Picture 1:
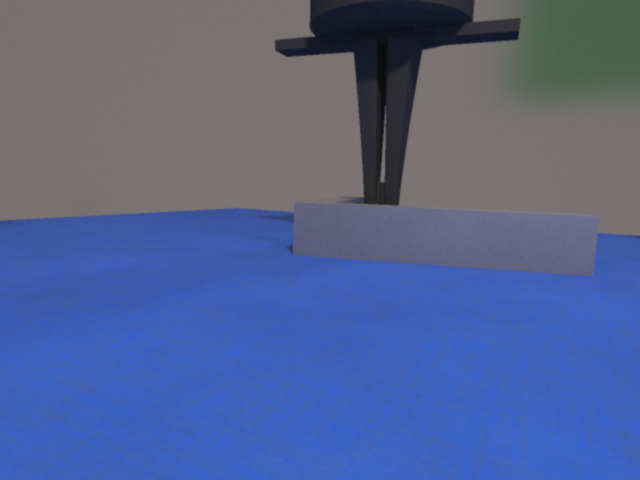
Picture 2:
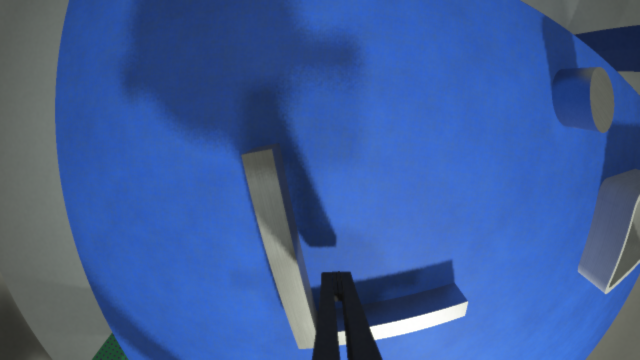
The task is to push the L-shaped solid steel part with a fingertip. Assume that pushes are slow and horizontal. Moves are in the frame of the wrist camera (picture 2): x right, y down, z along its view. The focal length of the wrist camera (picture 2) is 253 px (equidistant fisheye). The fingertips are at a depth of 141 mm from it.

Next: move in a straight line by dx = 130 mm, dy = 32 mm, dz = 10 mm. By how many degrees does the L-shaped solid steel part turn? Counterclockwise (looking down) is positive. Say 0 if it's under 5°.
0

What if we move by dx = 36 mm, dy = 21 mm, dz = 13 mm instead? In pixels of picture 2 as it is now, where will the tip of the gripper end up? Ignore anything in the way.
[387, 294]

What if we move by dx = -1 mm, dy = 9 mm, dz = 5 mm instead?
[332, 285]
